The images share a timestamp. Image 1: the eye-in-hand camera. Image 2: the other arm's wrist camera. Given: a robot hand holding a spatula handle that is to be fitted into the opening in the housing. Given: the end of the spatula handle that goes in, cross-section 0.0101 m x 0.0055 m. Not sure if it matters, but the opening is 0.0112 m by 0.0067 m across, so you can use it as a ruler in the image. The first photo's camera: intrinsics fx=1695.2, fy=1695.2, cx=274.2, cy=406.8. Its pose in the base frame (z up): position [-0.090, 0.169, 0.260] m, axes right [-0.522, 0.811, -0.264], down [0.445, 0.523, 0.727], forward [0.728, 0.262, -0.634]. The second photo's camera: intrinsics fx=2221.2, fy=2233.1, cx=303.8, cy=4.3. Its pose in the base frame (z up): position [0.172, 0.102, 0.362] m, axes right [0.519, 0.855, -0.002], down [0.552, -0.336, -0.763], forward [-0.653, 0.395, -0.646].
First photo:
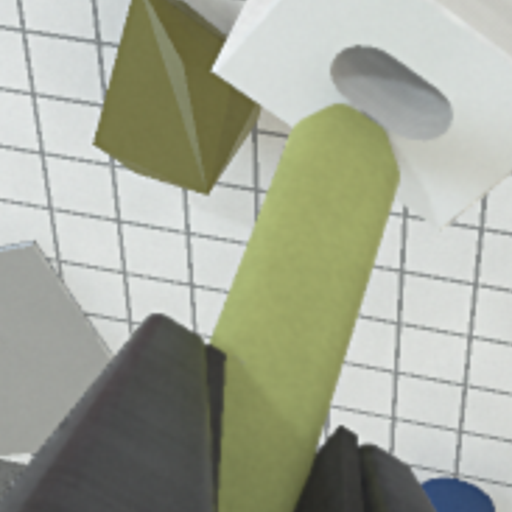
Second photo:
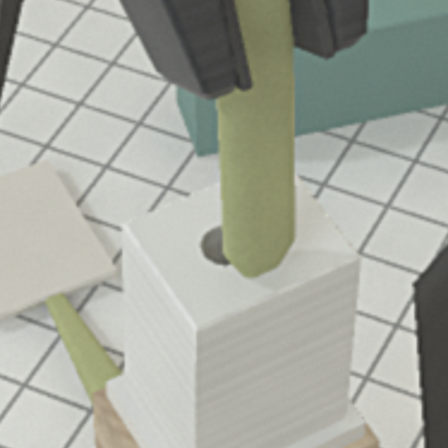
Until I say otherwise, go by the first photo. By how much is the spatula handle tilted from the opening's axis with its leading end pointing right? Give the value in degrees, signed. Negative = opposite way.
-2
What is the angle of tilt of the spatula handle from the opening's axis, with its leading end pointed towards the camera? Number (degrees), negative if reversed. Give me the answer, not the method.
-6
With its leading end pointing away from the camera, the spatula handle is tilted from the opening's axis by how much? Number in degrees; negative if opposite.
6
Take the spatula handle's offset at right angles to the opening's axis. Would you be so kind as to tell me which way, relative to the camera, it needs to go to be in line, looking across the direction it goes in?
Toward the camera
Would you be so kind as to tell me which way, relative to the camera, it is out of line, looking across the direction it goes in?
Away from the camera
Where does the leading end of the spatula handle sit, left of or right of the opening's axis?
Left
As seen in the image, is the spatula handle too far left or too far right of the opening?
Too far left
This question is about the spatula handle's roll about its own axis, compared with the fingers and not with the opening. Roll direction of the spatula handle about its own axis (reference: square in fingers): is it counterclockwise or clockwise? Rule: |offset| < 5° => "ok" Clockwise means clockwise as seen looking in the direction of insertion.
ok
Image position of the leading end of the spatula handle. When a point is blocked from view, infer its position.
[355, 128]
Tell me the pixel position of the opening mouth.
[391, 94]
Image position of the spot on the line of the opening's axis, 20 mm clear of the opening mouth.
[320, 268]
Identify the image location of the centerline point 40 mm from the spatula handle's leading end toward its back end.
[231, 486]
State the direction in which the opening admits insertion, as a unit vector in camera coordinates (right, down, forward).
[0.31, -0.76, 0.57]
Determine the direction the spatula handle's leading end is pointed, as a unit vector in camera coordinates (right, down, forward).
[0.24, -0.72, 0.65]
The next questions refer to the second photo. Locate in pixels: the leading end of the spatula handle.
[260, 264]
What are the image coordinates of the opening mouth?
[241, 238]
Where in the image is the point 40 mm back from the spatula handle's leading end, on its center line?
[254, 24]
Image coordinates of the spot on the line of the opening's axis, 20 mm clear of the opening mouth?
[244, 135]
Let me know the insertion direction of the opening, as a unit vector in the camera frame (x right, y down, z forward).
[-0.04, 0.72, 0.70]
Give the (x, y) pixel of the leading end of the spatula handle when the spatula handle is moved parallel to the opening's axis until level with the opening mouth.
[259, 266]
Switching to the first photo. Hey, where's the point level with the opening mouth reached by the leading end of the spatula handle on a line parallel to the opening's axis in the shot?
[356, 125]
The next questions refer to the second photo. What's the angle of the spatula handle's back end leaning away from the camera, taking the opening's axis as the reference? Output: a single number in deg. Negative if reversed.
5
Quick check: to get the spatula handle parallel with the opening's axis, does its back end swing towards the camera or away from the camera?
Towards
